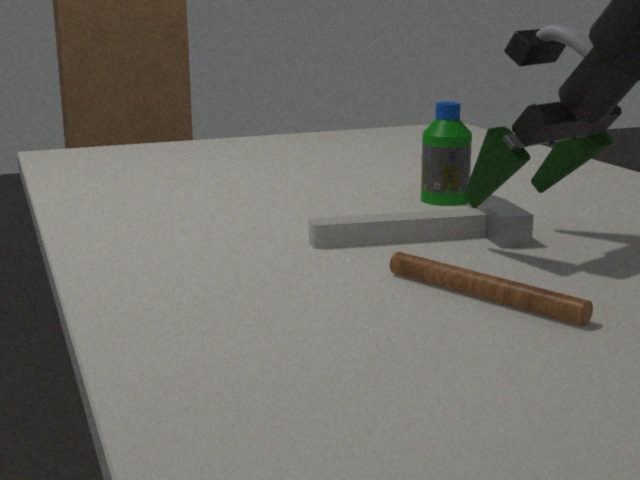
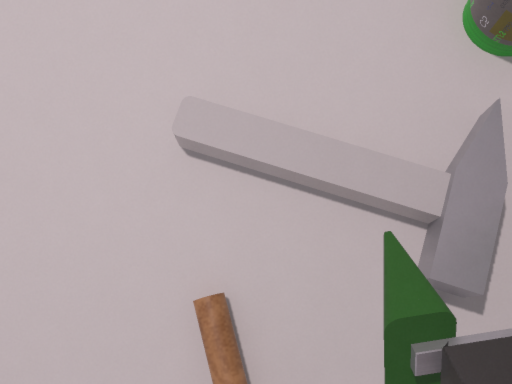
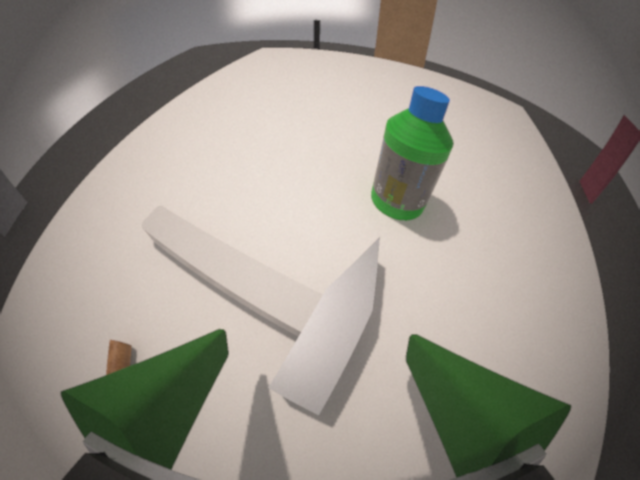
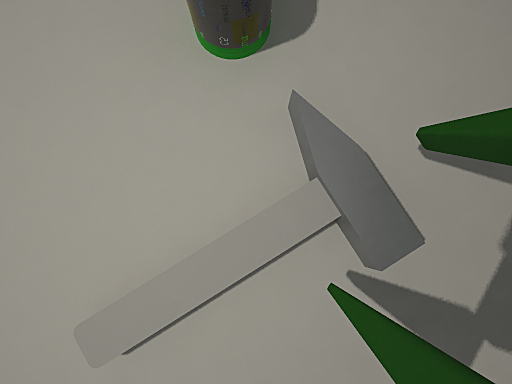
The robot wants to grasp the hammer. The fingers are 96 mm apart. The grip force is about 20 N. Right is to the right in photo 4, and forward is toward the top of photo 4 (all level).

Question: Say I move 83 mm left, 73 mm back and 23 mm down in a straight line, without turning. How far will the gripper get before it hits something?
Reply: About 46 mm
